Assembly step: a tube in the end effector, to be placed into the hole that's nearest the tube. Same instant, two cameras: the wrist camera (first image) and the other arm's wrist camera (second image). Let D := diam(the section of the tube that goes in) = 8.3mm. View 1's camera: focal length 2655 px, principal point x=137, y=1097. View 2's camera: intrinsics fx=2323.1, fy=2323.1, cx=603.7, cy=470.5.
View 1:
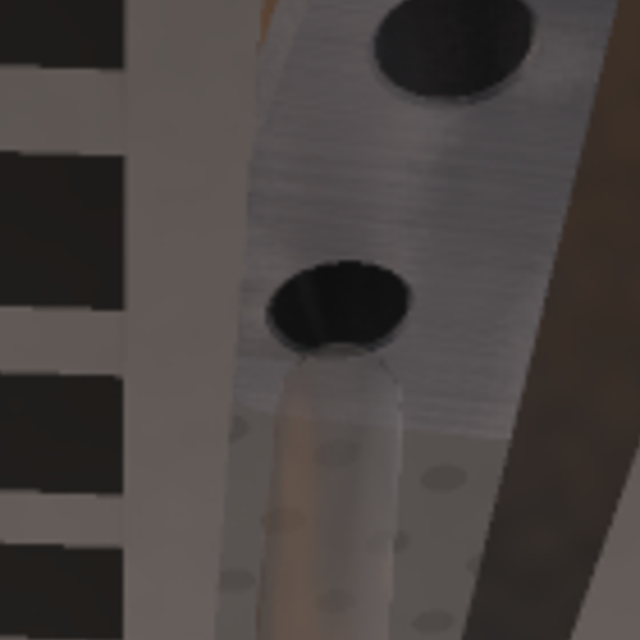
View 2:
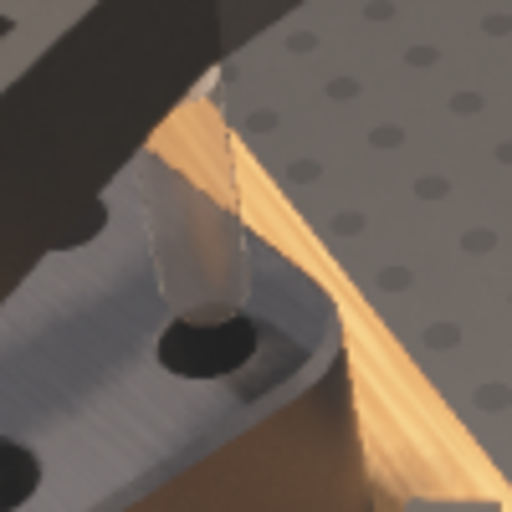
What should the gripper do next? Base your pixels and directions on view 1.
Tilt the tube's back end 7 degrees right and 5 degrees to the far side, pivoting on its leading end. Move the tube 1.4 mm to the near side. Then slide it straight in.
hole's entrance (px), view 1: x=340, y=311
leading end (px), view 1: x=343, y=361
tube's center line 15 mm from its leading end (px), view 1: x=328, y=542
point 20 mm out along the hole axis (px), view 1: x=359, y=568
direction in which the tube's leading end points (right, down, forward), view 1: [0.10, -0.89, 0.44]
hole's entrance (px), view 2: x=206, y=340
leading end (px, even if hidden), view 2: x=209, y=308
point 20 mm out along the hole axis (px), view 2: x=168, y=176
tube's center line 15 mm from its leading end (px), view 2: x=190, y=201
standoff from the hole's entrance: 3.0 mm
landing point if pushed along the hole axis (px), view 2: x=215, y=330
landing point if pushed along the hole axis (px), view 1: x=341, y=324
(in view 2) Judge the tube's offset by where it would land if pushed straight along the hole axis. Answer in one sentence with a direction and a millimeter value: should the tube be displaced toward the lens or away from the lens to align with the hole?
It should be displaced 1.0 mm toward the lens.
